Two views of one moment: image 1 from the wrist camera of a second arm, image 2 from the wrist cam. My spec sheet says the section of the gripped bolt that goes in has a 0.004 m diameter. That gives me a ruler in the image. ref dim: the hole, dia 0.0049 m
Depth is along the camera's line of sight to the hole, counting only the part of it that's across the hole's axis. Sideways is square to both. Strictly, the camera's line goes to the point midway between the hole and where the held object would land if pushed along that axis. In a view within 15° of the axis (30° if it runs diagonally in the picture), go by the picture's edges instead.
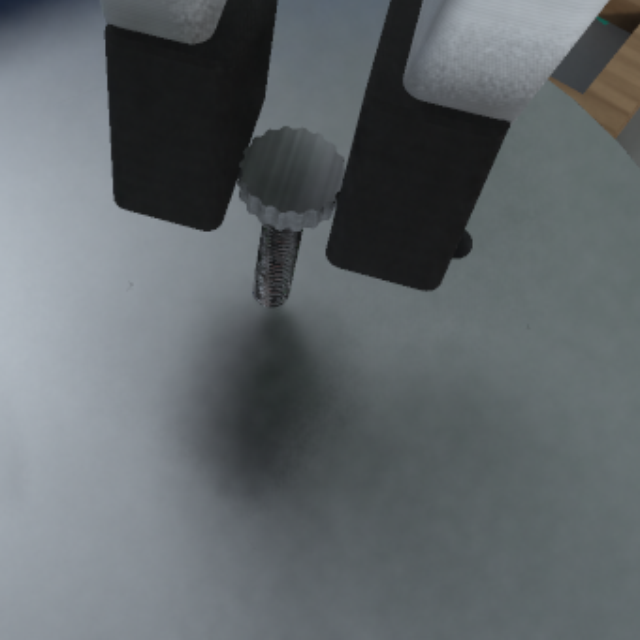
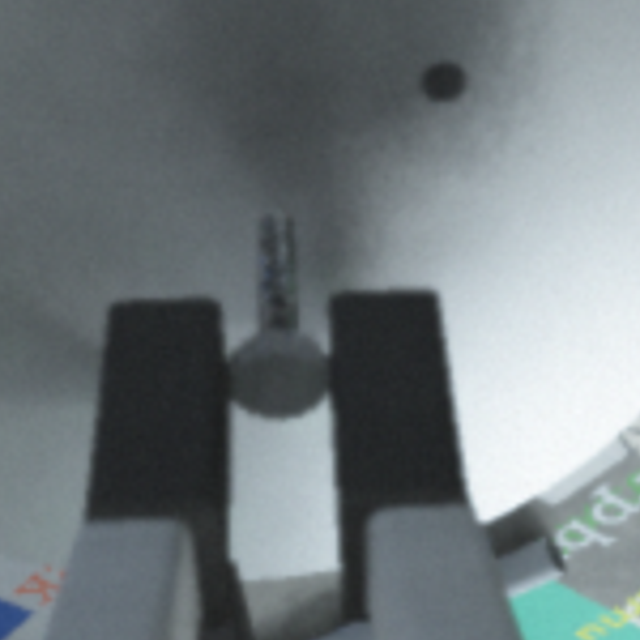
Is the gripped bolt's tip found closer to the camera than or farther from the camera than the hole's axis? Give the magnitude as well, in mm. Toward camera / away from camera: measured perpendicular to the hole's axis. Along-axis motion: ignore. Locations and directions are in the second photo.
farther, 13 mm
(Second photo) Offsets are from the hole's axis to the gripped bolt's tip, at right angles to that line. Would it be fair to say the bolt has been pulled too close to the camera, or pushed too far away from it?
pushed
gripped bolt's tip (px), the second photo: (276, 223)
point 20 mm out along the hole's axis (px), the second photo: (469, 207)
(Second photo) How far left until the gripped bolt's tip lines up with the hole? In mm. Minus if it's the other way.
-19
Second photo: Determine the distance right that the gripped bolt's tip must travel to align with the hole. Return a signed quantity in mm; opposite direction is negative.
19
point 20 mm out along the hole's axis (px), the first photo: (497, 130)
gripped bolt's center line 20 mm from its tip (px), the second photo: (278, 364)
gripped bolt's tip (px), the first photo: (270, 292)
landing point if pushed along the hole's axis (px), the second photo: (275, 204)
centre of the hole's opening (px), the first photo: (450, 240)
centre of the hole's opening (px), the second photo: (443, 82)
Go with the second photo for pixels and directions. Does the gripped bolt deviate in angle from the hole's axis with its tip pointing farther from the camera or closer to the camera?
closer
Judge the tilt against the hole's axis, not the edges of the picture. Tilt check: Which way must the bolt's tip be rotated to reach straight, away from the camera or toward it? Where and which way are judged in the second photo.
The tip must be rotated 2° away from the camera.
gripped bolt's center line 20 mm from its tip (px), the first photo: (289, 187)
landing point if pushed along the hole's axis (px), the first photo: (267, 307)
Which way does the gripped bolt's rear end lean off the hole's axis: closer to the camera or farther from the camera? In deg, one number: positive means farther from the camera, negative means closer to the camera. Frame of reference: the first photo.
-2
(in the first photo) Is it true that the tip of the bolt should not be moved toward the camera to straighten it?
No
